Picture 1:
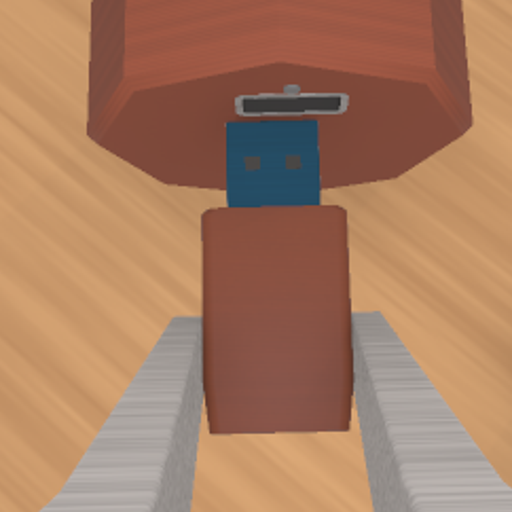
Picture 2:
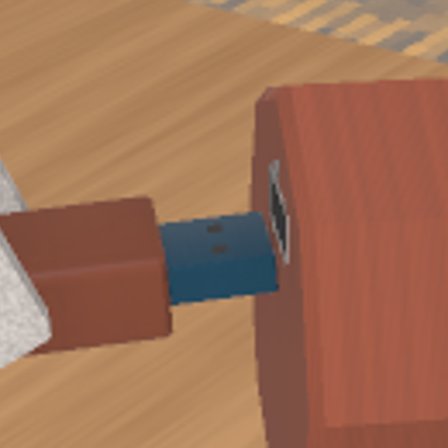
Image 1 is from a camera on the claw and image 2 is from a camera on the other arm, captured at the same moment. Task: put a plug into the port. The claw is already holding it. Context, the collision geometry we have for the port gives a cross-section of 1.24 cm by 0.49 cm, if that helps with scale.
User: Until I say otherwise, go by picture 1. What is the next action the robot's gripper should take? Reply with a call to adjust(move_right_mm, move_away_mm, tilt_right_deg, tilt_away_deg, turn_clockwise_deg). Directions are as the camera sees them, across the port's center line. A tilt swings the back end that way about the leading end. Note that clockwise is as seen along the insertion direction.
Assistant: adjust(2.6, -5.6, 0, -5, 0)
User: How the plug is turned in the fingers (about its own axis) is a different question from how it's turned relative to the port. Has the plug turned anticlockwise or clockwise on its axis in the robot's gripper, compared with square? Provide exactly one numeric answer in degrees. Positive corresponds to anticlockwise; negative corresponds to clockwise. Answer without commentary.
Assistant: 0
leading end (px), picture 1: (271, 125)
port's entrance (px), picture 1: (291, 104)
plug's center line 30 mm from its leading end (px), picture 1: (277, 355)
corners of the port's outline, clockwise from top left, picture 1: (242, 98), (341, 95), (339, 110), (243, 113)
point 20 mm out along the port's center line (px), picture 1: (296, 257)
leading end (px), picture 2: (270, 250)
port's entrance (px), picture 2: (278, 213)
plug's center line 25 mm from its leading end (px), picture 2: (44, 279)
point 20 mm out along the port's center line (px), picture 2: (94, 223)
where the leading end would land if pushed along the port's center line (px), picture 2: (275, 250)
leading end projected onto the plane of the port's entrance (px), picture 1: (271, 121)
